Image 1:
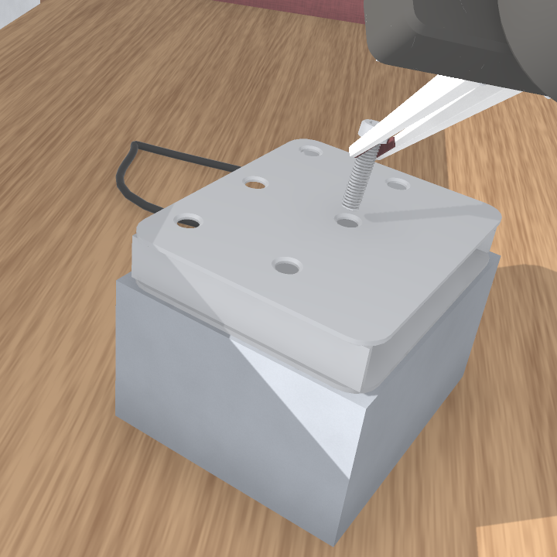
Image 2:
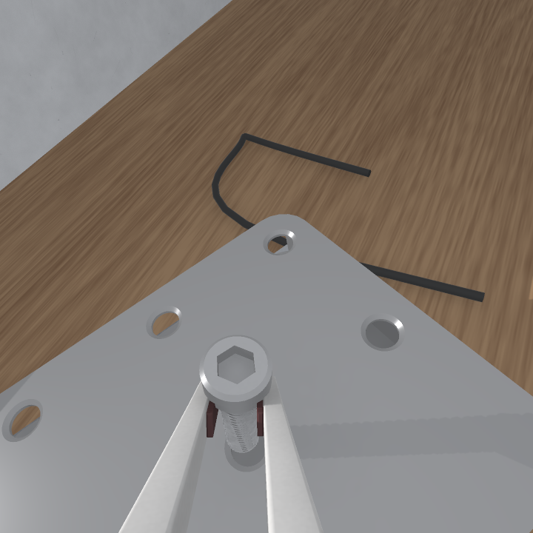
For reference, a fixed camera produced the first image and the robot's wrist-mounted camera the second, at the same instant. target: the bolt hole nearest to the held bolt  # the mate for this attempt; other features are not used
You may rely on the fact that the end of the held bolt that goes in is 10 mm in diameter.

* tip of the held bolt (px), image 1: (349, 206)
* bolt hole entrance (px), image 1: (348, 220)
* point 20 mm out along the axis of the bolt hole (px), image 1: (354, 186)
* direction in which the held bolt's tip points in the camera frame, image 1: [-0.26, 0.86, 0.43]
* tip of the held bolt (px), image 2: (242, 436)
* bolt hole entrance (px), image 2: (247, 445)
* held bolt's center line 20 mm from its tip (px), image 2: (240, 410)
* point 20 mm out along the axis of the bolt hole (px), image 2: (232, 426)
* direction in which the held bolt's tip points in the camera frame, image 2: [-0.01, 0.66, 0.75]
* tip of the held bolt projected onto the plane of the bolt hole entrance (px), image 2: (247, 442)
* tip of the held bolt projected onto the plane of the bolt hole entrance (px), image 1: (347, 219)

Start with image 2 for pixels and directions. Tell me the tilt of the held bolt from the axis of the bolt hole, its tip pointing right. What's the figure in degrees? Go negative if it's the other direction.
-10

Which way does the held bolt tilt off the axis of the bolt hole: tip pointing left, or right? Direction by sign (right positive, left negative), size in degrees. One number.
-10

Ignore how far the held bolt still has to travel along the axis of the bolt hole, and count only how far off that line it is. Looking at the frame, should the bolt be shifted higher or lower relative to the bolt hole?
Lower

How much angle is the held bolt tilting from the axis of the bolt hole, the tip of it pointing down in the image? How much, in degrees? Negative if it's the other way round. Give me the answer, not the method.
3

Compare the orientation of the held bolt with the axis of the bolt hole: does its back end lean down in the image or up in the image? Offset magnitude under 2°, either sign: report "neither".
up
